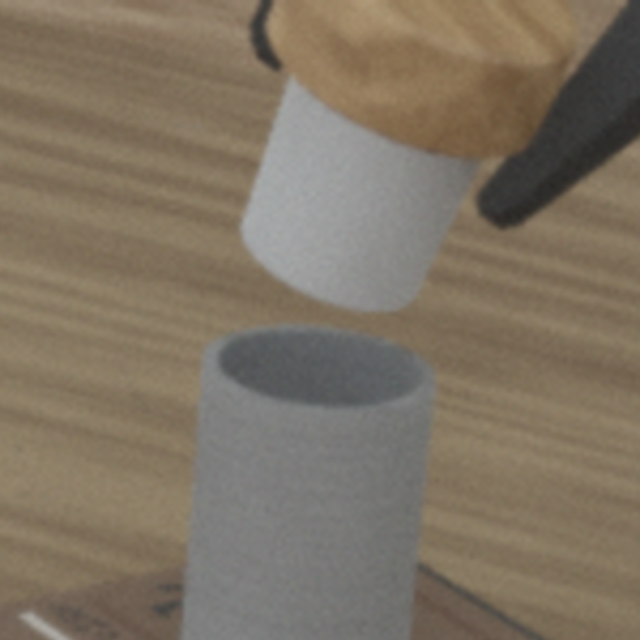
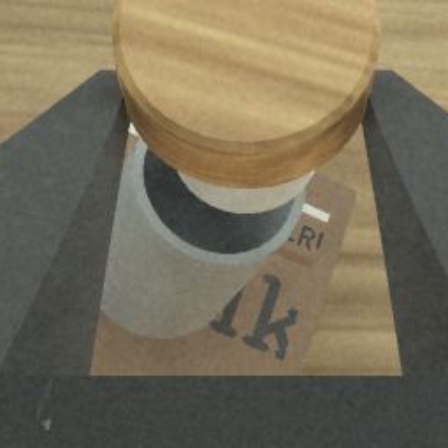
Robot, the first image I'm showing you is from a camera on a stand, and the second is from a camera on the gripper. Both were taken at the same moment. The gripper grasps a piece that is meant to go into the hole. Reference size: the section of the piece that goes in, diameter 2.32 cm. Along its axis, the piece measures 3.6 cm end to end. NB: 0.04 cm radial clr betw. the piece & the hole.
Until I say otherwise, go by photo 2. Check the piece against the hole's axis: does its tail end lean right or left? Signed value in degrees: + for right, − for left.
-17
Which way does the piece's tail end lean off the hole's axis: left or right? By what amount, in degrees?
Left, 17 deg
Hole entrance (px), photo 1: (319, 367)
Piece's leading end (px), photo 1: (329, 257)
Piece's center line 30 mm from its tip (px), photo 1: (424, 27)
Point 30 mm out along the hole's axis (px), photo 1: (342, 114)
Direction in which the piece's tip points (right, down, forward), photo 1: [-0.37, 0.72, 0.59]
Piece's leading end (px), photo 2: (246, 142)
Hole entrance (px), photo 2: (220, 177)
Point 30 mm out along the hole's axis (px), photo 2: (283, 91)
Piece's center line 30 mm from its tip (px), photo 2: (246, 48)
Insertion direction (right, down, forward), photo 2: [-0.30, 0.49, 0.82]
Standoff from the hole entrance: 13.3 mm
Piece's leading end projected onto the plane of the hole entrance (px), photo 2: (220, 177)
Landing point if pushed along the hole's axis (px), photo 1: (319, 367)
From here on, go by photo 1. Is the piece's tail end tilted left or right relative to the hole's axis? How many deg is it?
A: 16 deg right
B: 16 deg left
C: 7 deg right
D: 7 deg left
A
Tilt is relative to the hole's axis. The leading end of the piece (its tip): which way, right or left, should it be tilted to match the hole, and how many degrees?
Right, 16°
